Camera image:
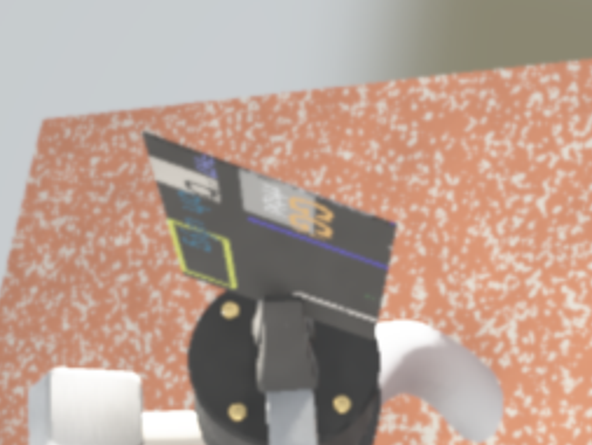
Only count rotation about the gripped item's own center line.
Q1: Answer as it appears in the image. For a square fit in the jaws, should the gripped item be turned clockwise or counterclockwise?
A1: counterclockwise
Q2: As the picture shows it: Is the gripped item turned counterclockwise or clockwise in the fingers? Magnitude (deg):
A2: clockwise, 24 degrees
